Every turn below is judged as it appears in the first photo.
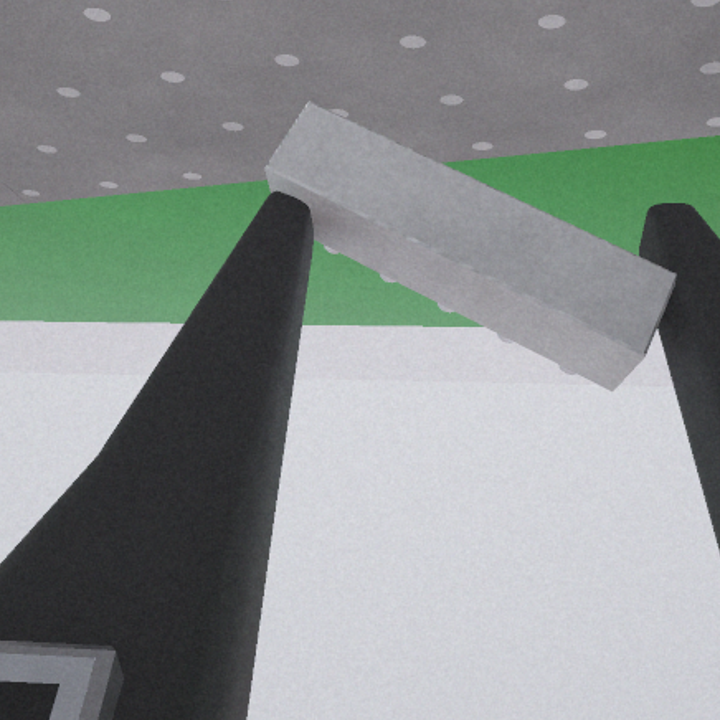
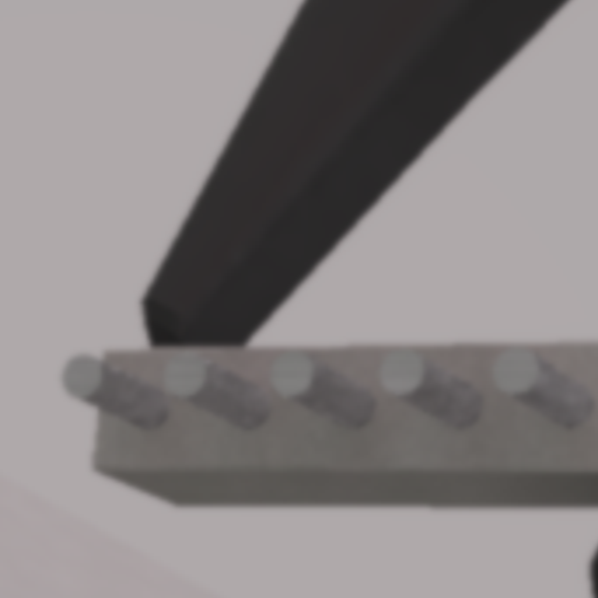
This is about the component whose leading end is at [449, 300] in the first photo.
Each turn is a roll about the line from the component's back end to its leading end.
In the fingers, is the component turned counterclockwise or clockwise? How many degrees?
clockwise, 26 deg
